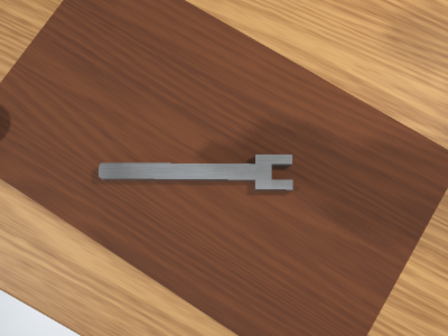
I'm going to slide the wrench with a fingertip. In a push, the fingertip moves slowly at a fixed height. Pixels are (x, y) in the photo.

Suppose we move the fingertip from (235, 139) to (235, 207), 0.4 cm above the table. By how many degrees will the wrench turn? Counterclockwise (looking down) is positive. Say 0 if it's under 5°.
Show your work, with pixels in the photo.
In the photo, it goes mostly down.
The center of mass is at (204, 172).
The push's line passes right of the center of mass.
Pushing down, right of the center of mass, turns it clockwise.
Answer: -29
